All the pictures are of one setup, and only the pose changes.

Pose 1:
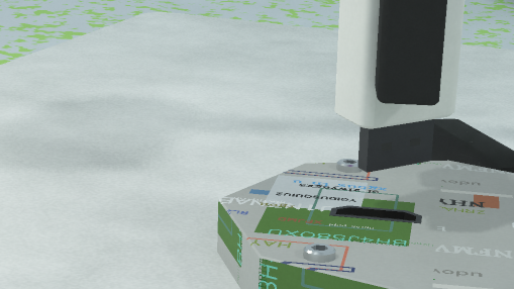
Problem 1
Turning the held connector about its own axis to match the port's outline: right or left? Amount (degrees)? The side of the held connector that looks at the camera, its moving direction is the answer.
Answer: left, 39 degrees
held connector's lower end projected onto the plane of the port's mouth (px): (388,218)

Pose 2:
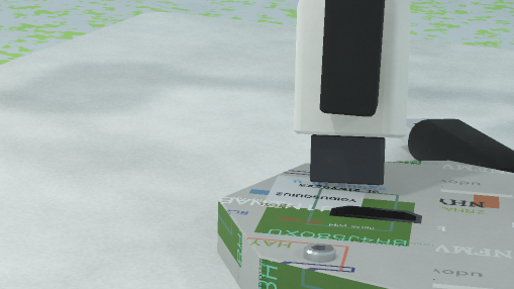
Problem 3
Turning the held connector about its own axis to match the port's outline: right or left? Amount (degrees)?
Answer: right, 15 degrees
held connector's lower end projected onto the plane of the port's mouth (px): (347,188)

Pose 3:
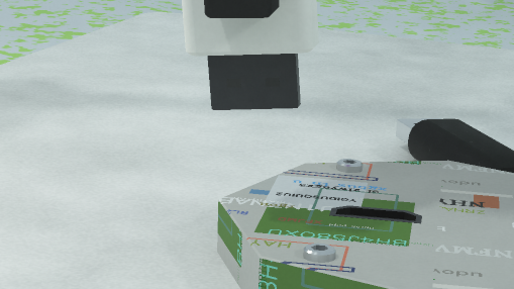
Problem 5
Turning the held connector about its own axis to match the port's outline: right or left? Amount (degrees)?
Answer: 0 degrees
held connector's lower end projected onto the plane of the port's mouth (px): (252,238)

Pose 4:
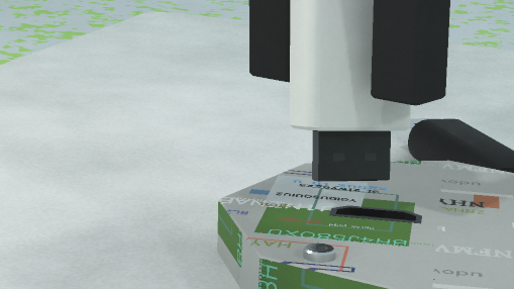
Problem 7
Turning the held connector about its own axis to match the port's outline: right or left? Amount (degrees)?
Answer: left, 29 degrees
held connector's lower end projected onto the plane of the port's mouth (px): (347,213)
